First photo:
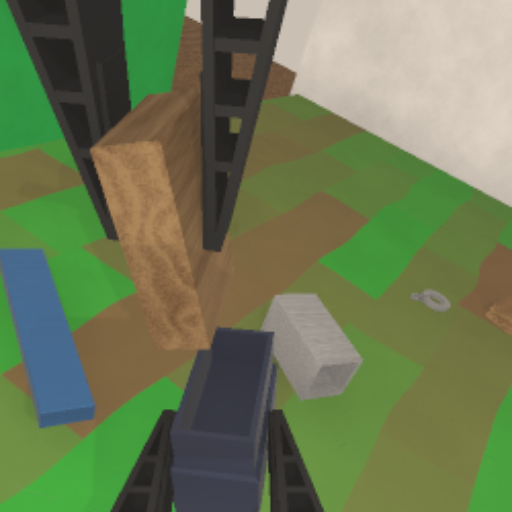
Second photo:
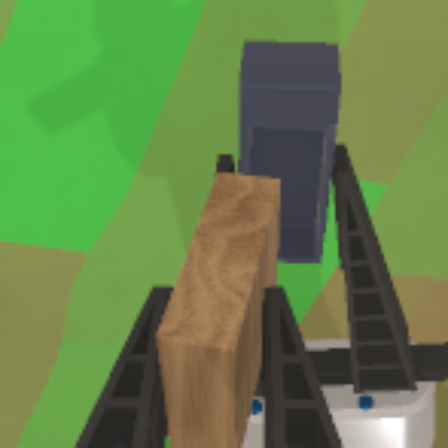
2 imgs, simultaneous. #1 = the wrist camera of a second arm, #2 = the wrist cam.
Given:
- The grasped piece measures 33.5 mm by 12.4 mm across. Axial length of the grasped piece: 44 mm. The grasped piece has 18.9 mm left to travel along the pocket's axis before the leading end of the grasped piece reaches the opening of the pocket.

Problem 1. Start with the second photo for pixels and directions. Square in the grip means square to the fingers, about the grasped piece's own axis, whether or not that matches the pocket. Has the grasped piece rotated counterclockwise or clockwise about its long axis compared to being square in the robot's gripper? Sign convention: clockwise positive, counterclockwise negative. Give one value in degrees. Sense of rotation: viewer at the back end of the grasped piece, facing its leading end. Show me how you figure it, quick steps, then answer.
Across its leading end, its midline runs from [220, 235] to [278, 242]
Square in the fingers, that would run from [220, 235] to [278, 242]
So it's rolled about 0°
So: 0
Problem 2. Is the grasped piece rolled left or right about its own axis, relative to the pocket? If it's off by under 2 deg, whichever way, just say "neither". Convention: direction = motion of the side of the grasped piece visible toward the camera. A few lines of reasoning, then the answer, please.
Across its leading end, its midline runs from [220, 235] to [278, 242]
Matched to the pocket, that would run from [220, 234] to [278, 242]
So it's rolled about 1° left
So: neither
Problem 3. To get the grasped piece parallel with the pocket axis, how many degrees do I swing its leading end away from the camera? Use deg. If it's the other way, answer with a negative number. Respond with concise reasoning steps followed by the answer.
Leading end at [249, 238]
30 mm back along its center line: [217, 347]
If it were straight, that would be at [240, 350]
The difference has a component of 0.4 px closer to the camera
At about 3.58 px/mm, that's 0.4 / 3.58 = 0.1 mm
Its back end leans asin(0.1 / 30) = 0° that way
So: 0
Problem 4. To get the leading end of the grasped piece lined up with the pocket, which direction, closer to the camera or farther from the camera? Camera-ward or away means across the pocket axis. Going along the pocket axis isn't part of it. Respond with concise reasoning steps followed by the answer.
The second photo: leading end at [249, 238], pocket at [284, 198]
The first photo: leading end at [198, 306], pocket at [227, 377]
Let g be the gap along the axis, d the offset away from the second photo's camera, and s the offset to the right in the second photo
s ≈ -7.3 mm
In the second photo it looks 8.7 mm out along the axis: 0.63 g + 0.78 d + 0.03 s = 8.7
In the first photo it looks 17.4 mm out along the axis: 0.73 g - 0.67 d - 0.14 s = 17.4
Solving: g = 18.9 mm, d = -3.8 mm
So: Farther
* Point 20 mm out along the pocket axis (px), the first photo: [225, 315]
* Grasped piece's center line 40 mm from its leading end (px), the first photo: [157, 134]
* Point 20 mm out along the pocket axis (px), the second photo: [283, 257]
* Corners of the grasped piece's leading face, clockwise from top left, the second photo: [218, 170], [281, 178], [276, 298], [221, 291]
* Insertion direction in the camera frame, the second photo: [0.06, -0.67, 0.74]
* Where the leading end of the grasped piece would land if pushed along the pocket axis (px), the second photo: [253, 183]
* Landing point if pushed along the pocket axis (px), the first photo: [203, 364]
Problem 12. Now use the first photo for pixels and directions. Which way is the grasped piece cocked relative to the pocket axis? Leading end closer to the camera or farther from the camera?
Closer
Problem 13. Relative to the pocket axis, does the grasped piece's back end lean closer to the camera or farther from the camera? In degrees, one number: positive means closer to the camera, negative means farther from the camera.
-2
